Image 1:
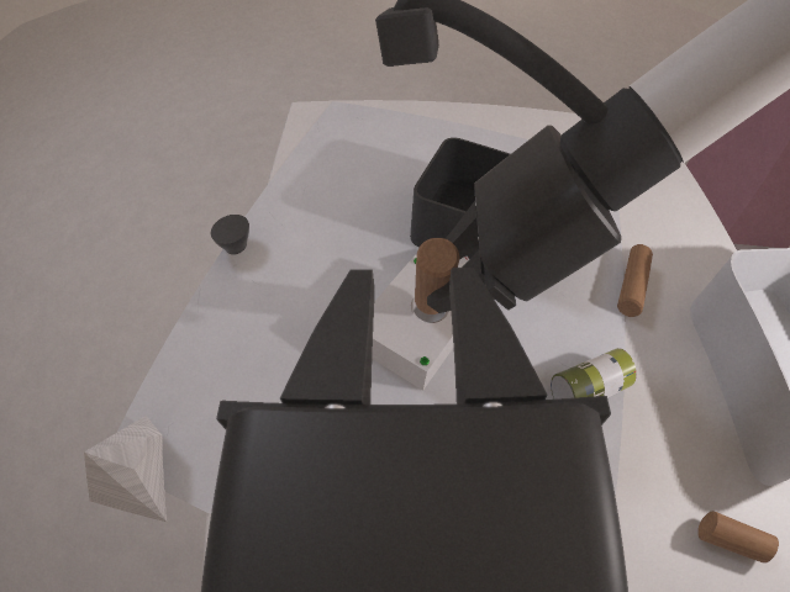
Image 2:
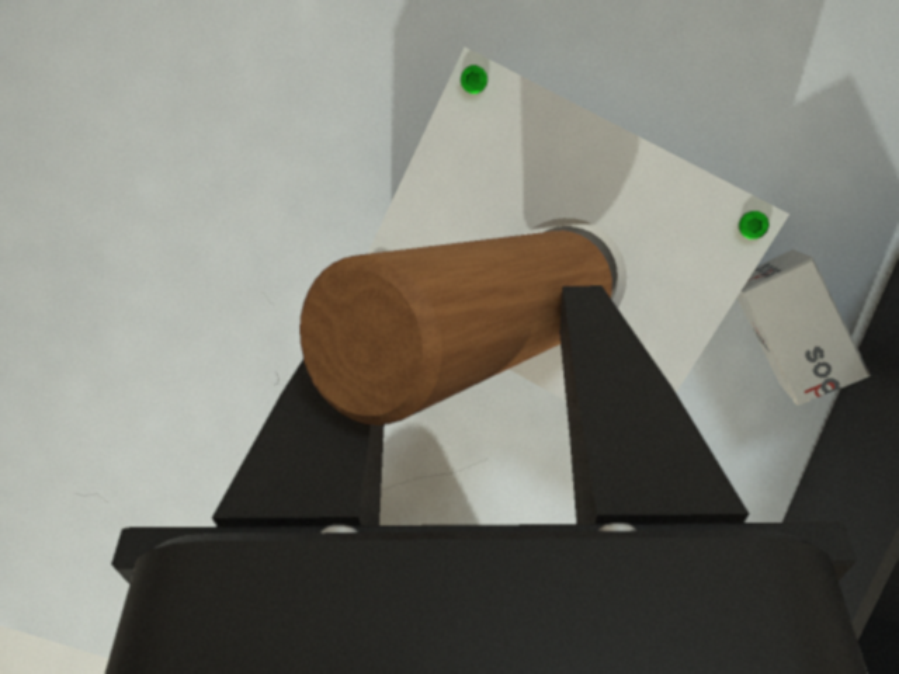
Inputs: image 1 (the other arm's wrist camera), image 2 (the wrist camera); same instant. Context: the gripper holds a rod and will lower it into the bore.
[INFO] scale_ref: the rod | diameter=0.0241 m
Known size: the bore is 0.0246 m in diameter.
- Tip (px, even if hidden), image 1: (431, 299)
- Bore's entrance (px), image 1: (430, 306)
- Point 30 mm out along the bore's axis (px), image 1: (434, 282)
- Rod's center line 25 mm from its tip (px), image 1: (433, 287)
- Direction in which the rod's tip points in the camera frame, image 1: [0.02, 0.31, 0.95]
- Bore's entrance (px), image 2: (565, 278)
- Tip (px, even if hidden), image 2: (562, 283)
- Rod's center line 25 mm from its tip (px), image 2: (517, 297)
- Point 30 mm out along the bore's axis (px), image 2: (555, 297)
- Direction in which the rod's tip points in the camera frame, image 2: [0.48, -0.16, 0.86]
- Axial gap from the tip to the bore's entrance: 10 mm
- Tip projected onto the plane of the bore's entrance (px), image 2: (565, 278)
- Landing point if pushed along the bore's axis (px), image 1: (430, 306)
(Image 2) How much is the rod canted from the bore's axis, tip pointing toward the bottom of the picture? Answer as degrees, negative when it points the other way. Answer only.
1
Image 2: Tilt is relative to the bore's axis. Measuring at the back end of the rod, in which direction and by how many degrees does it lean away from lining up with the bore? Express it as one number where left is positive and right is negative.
+17°
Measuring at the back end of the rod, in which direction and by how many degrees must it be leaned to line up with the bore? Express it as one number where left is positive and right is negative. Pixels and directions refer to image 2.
-17°
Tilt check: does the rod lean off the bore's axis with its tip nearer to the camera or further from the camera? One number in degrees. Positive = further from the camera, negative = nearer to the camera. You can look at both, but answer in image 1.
17
